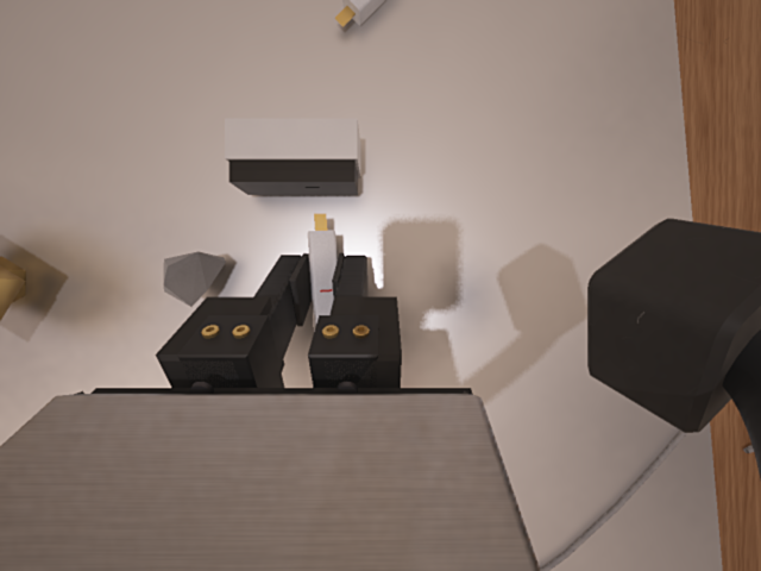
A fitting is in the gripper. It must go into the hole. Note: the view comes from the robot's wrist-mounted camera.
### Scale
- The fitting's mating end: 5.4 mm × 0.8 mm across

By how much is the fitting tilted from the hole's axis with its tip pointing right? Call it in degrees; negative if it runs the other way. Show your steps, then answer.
Tip at (320, 213)
30 mm back along its center line: (324, 280)
If it were straight, that would be at (320, 280)
The difference has a component of 4.5 px right
At about 2.28 px/mm, that's 4.5 / 2.28 = 2.0 mm
Its back end leans asin(2.0 / 30) = 4° that way, so its tip points left
Answer: -4
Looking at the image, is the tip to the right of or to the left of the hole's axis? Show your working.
Tip at (320, 213), hole at (312, 187)
Gap along the axis ≈ 11.7 mm
Pushed straight in, it lands at (320, 187)
Its miss has a component of 7.6 px right
Scale that way ≈ 2.3 px/mm
Offset = 7.6 / 2.3 = 3.3 mm
Answer: Right
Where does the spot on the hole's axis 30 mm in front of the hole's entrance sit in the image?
(312, 254)
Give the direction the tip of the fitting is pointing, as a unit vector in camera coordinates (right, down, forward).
[-0.07, -1.00, 0.00]
